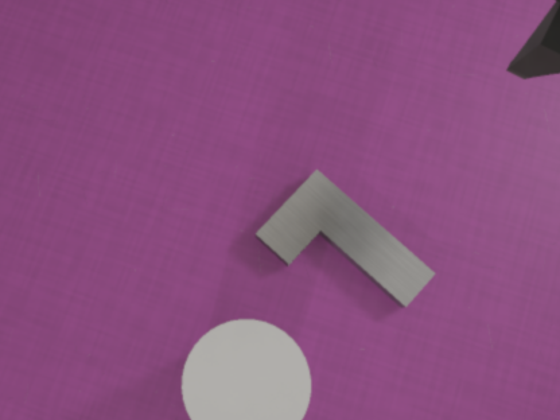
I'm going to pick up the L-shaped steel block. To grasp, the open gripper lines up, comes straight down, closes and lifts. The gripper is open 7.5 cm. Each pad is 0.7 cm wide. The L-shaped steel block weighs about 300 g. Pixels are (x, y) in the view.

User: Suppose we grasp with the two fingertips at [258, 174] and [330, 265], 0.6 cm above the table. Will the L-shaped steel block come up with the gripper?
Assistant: Yes.
